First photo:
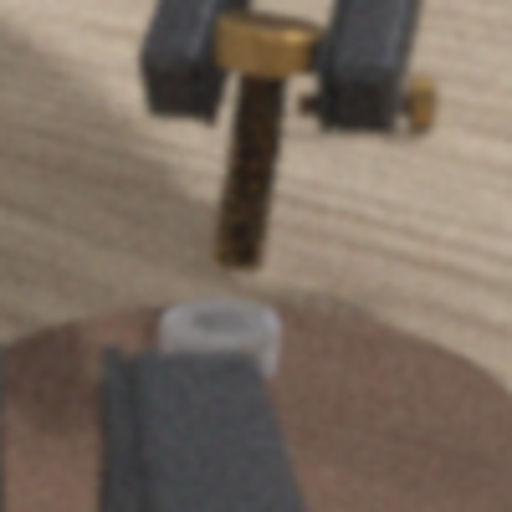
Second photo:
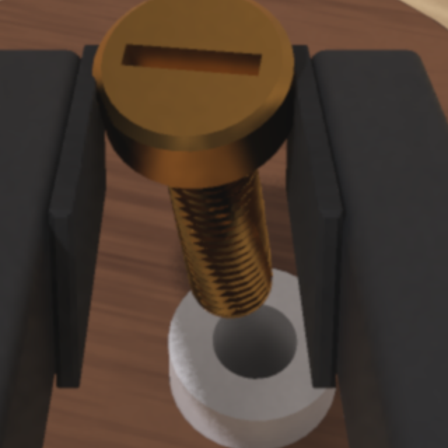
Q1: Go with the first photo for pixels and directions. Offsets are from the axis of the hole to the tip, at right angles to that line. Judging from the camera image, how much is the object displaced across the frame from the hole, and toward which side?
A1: 2 mm toward the right
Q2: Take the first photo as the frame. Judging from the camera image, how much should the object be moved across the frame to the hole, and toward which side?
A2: 2 mm toward the left
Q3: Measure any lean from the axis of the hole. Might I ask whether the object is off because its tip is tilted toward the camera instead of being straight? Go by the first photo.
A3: Yes
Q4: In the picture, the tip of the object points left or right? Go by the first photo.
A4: left
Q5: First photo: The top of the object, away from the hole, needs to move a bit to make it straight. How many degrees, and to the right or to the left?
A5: 7° to the left
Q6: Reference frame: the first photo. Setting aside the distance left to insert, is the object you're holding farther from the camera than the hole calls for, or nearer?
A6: Nearer
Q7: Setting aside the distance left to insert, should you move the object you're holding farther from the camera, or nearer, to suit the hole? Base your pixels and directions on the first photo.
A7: Farther
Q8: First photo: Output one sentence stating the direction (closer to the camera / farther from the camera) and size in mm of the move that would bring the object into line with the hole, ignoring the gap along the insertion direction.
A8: Move it 1 mm farther from the camera.
